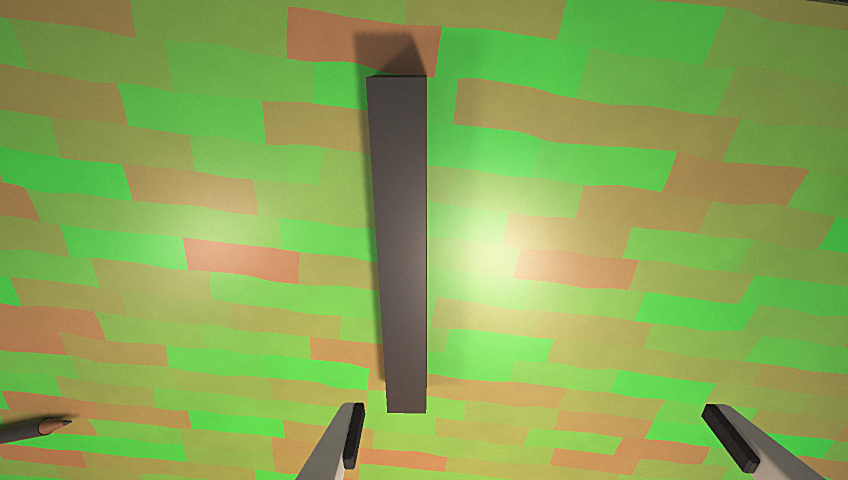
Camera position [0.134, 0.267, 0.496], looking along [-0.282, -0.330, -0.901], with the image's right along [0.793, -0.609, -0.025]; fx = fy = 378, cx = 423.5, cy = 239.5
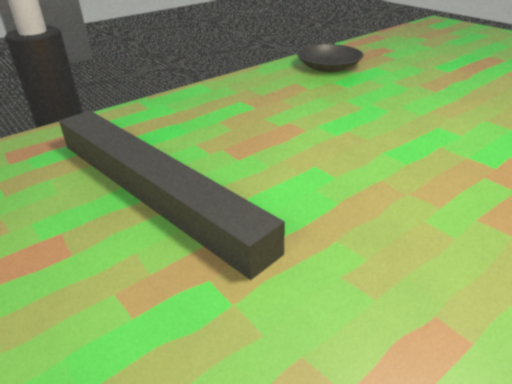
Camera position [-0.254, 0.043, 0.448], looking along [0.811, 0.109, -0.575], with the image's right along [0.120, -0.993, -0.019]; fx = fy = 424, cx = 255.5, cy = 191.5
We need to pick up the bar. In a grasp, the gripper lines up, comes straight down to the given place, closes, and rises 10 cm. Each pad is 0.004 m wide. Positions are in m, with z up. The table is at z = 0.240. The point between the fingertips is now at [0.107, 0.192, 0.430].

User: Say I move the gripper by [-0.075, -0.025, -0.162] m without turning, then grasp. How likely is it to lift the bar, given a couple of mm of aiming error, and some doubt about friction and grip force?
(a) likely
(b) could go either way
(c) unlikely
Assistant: b
